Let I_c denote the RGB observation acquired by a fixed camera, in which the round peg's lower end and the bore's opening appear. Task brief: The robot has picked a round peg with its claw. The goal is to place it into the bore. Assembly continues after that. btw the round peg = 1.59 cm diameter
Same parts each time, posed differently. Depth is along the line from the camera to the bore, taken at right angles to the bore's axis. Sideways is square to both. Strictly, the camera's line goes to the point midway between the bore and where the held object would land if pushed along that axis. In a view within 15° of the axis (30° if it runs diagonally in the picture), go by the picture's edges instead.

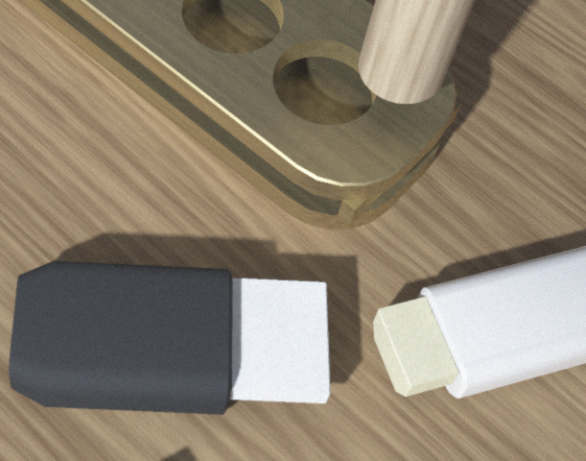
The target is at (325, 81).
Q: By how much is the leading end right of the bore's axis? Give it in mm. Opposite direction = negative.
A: 13
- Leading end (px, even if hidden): (399, 75)
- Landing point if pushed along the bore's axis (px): (391, 96)
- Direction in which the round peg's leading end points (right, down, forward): [-0.04, 0.49, 0.87]

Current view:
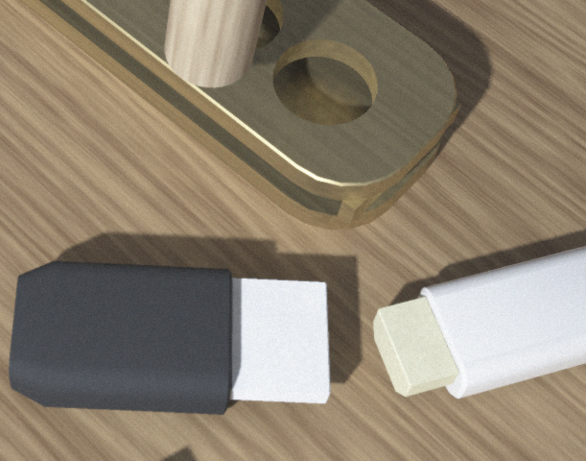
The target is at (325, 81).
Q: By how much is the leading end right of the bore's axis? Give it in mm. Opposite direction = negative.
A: -22
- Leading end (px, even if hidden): (207, 57)
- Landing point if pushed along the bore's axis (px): (203, 97)
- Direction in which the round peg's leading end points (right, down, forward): [-0.08, 0.47, 0.88]

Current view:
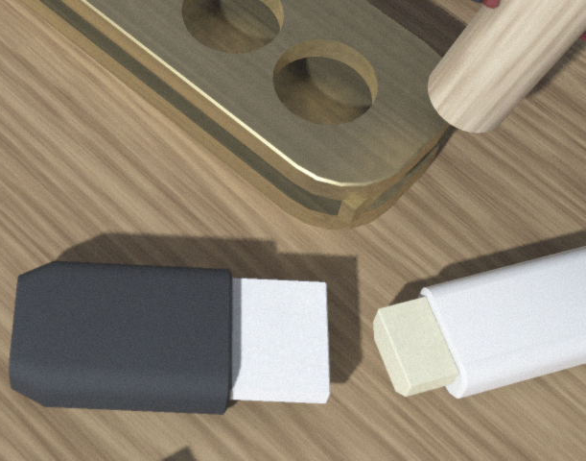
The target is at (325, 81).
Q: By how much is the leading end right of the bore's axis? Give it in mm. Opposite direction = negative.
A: 26
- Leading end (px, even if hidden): (462, 101)
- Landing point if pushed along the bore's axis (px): (458, 110)
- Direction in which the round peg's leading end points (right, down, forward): [-0.23, 0.44, 0.87]

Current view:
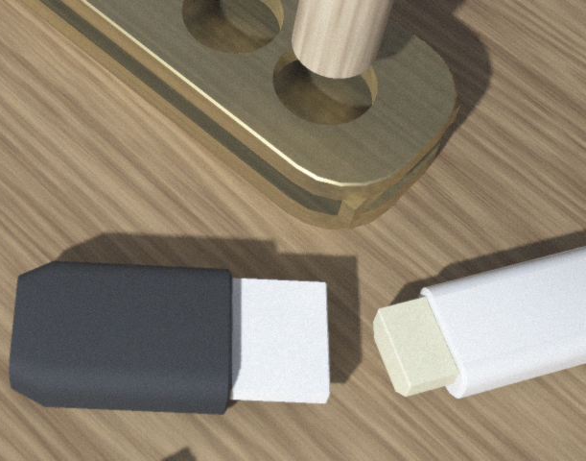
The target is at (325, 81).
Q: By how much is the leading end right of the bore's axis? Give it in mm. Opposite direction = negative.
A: 0
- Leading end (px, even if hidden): (333, 49)
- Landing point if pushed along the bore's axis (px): (325, 81)
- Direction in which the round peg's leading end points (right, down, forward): [-0.04, 0.49, 0.87]

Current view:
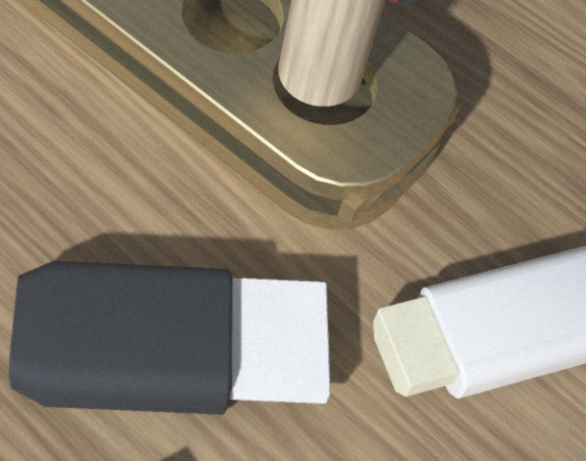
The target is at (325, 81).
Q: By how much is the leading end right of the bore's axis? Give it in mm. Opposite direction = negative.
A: -1
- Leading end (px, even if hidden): (318, 78)
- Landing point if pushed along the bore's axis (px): (318, 79)
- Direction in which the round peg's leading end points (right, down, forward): [-0.04, 0.49, 0.87]

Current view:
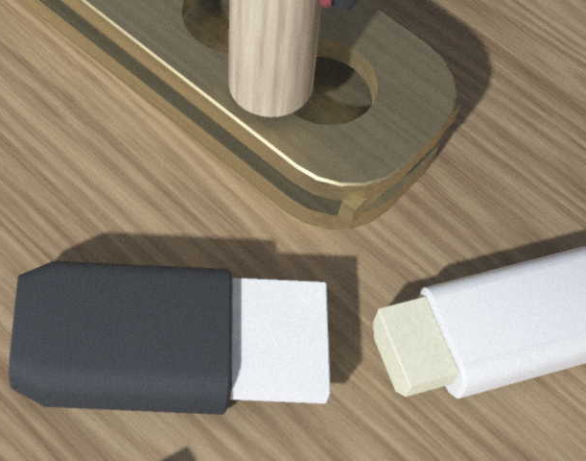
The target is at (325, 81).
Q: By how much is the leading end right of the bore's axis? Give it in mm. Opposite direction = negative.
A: -10
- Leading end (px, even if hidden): (270, 89)
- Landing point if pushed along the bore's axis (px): (270, 91)
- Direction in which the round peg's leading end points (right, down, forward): [0.03, 0.51, 0.86]

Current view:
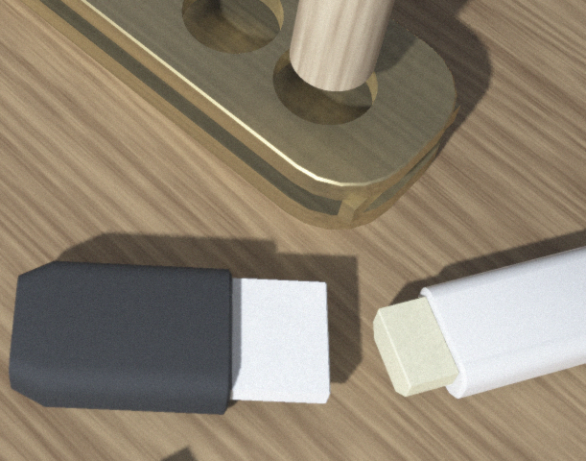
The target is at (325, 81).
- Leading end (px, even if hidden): (331, 62)
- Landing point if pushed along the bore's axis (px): (324, 89)
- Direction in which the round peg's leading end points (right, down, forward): [-0.04, 0.49, 0.87]

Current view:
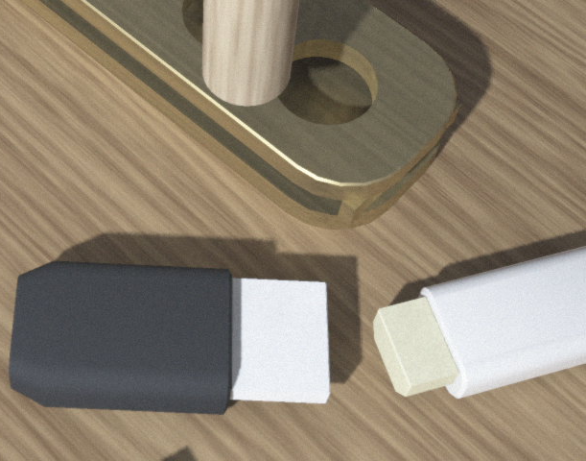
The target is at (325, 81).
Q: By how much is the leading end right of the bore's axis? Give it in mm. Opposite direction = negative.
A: -15
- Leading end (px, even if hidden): (245, 76)
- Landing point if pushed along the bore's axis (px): (240, 107)
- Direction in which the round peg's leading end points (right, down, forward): [0.01, 0.50, 0.86]
